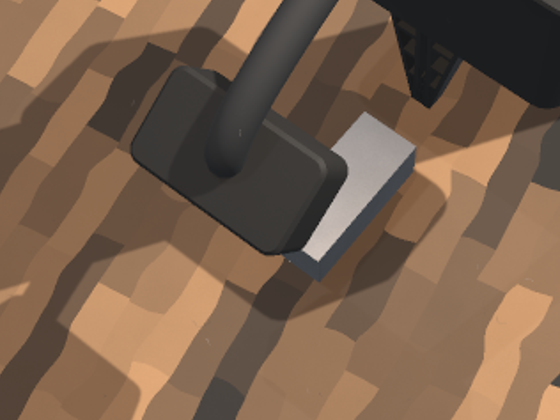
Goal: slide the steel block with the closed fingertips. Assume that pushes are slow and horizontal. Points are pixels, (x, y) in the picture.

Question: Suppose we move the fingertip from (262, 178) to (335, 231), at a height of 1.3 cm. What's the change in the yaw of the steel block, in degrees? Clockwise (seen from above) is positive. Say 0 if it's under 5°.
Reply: -39
